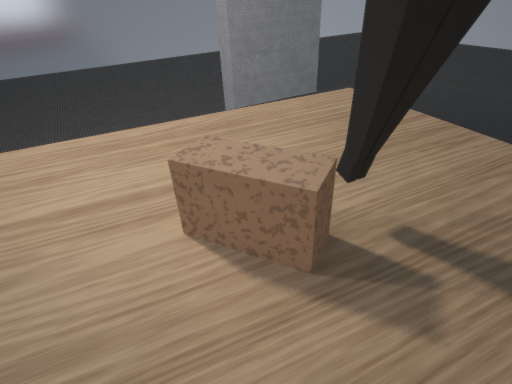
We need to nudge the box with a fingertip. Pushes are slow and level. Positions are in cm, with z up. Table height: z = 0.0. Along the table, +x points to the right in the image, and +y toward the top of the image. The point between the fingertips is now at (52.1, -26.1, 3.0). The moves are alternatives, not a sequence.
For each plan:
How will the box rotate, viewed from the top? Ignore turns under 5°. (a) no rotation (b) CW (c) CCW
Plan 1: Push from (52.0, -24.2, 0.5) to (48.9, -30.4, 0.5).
b
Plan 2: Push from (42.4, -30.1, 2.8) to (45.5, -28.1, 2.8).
b
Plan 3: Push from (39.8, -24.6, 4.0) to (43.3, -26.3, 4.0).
a
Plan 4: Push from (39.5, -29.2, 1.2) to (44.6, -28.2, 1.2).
b
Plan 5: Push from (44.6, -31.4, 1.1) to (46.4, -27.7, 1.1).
a
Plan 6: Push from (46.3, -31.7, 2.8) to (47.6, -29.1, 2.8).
c
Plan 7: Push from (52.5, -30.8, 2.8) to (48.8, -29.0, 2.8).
a
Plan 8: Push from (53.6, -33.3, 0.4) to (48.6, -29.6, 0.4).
a
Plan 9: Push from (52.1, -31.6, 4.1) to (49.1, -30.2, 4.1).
a
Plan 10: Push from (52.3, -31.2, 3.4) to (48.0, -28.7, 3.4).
a
